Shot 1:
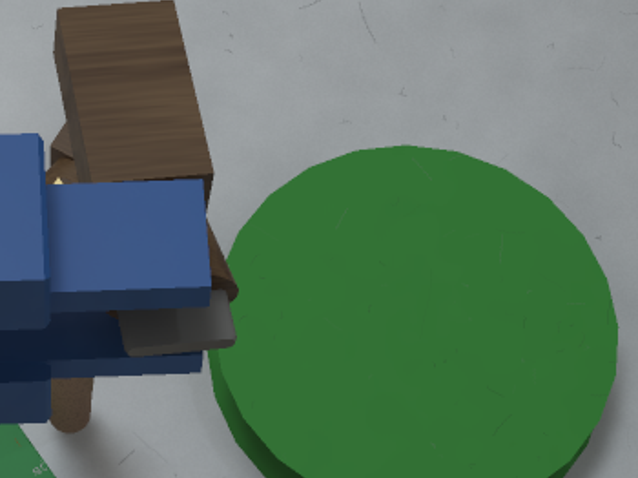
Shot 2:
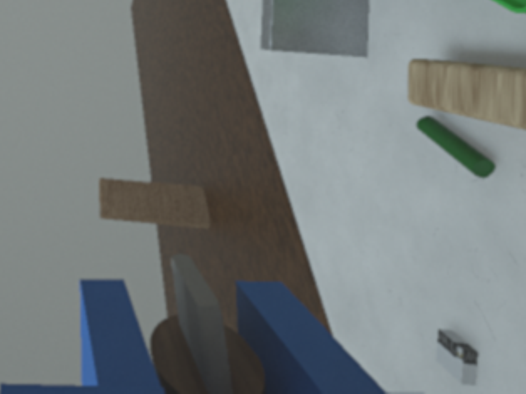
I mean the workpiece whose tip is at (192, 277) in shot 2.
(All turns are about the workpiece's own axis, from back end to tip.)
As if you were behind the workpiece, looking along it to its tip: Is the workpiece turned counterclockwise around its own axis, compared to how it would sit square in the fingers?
Yes
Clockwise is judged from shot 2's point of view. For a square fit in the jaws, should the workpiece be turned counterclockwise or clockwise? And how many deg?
Counterclockwise, 4°
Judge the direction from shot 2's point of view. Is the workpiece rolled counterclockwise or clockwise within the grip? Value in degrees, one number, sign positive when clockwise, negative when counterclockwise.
4
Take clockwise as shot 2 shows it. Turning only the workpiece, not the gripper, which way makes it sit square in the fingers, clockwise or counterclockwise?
Counterclockwise
